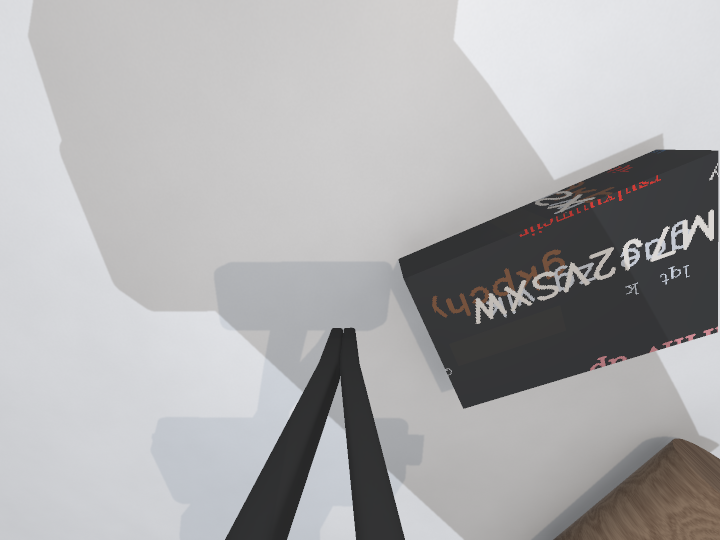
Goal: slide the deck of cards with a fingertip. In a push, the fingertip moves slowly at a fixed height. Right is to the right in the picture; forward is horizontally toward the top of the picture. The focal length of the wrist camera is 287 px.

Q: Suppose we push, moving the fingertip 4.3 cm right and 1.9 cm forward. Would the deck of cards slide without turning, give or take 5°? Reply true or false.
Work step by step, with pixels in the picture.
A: The push goes from [343, 338] to [468, 293].
In the picture, it goes mostly right.
The center of mass is at [549, 293]. Projected to the push's height, it's at [557, 300].
The push's line passes above the center of mass.
Pushing right, above the center of mass, turns it clockwise.
Answer: false

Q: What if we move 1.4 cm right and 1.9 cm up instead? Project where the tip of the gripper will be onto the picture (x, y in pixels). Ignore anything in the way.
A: [383, 375]
